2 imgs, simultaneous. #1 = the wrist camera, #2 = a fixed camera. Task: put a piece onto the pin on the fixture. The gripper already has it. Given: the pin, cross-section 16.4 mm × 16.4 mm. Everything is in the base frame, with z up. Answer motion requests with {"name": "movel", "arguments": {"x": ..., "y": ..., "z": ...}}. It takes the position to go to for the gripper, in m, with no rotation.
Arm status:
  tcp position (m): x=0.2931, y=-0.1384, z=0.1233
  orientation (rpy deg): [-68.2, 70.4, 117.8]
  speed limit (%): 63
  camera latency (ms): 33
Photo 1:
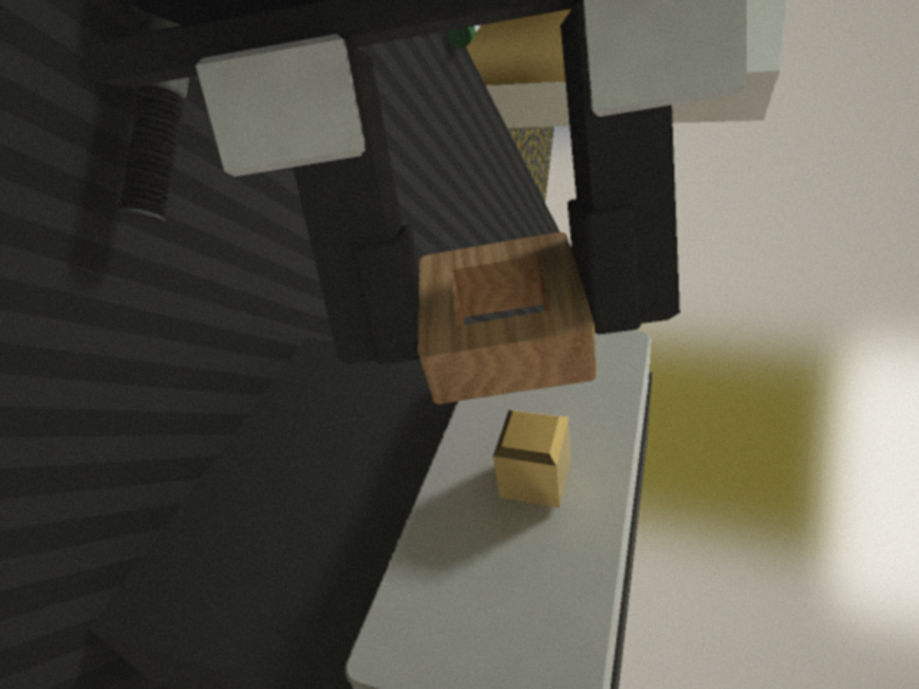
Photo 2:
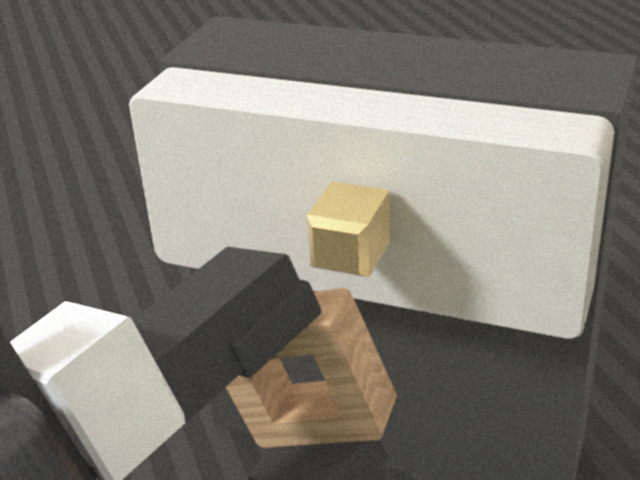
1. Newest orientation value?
[-68.2, 70.4, 117.8]
